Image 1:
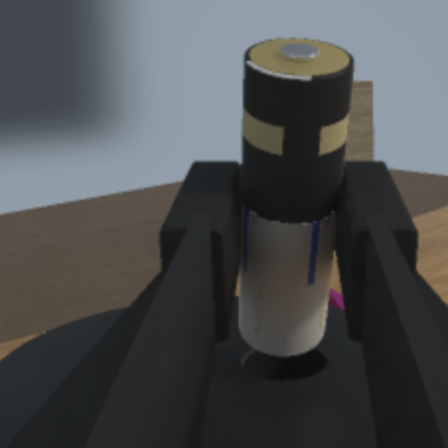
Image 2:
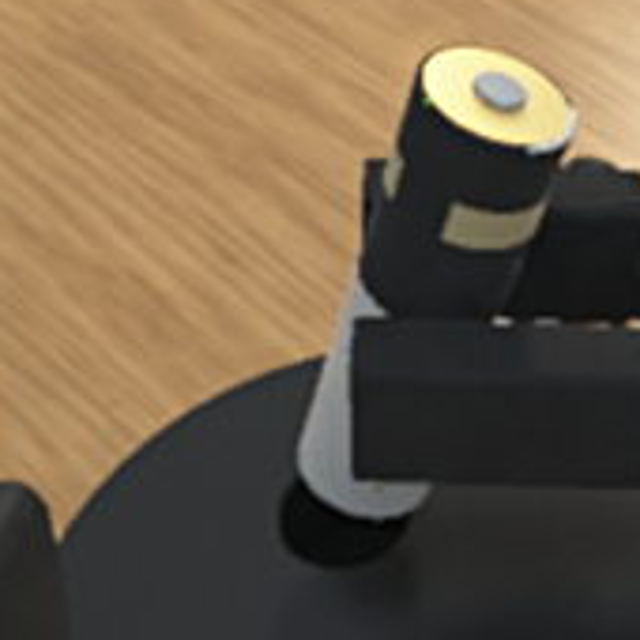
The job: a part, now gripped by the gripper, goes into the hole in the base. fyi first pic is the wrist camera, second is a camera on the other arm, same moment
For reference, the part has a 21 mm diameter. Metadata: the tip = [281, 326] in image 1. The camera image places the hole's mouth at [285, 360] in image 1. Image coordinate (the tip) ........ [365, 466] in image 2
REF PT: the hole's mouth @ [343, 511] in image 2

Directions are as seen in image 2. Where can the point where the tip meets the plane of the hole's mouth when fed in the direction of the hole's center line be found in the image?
[375, 512]
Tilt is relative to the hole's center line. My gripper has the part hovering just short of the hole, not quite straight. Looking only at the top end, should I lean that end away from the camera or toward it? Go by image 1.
Away from the camera.
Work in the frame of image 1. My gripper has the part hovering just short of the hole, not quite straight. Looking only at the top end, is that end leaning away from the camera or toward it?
Toward the camera.
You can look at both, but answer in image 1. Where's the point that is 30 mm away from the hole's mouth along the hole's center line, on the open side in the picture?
[280, 249]
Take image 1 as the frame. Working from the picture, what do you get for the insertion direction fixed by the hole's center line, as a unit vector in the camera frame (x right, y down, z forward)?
[0.03, 0.99, 0.15]
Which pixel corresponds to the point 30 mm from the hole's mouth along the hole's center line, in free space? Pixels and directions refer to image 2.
[313, 389]
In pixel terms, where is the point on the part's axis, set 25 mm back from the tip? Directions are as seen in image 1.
[287, 246]
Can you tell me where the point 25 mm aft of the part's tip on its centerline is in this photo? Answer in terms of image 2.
[405, 352]
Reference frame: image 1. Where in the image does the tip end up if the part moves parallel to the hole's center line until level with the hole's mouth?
[283, 368]
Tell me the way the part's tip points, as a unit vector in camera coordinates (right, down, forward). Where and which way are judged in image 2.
[-0.33, 0.65, 0.69]
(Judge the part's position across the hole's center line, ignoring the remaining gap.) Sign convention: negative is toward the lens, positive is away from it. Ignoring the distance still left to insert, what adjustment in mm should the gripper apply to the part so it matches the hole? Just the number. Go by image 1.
5.1
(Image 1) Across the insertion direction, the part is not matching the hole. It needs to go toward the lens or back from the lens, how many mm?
Back from the lens, 5.1 mm.
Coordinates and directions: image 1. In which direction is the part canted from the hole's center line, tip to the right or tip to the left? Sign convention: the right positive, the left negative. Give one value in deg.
-4
